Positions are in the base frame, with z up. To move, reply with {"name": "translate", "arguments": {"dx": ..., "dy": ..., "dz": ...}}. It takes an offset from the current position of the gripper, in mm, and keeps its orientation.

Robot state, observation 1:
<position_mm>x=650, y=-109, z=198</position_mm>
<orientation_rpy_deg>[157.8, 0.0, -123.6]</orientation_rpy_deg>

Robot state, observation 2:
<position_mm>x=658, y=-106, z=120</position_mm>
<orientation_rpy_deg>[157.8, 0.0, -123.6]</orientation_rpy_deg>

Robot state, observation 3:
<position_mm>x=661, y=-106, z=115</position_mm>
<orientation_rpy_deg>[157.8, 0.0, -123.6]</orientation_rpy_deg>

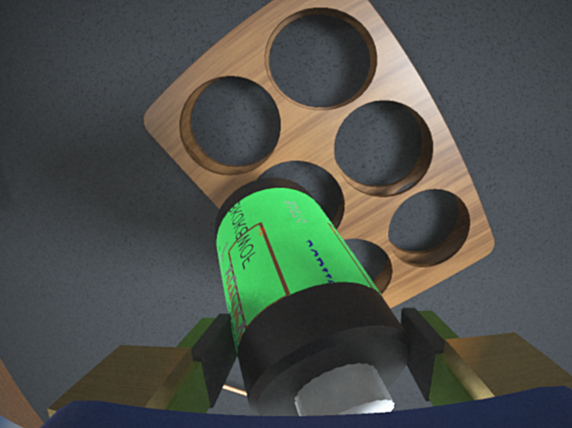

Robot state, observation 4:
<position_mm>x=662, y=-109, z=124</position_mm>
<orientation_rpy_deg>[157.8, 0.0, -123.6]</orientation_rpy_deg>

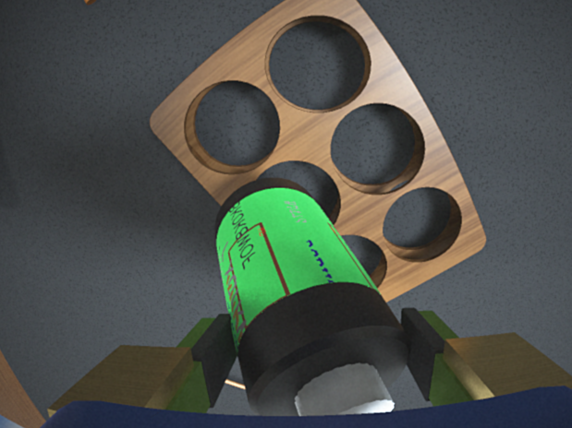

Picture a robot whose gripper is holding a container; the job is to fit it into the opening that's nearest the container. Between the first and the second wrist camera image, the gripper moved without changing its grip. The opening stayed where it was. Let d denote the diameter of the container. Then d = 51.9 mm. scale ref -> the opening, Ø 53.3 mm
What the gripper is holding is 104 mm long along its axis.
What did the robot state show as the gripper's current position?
x=662, y=-109, z=124
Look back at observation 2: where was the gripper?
x=658, y=-106, z=120
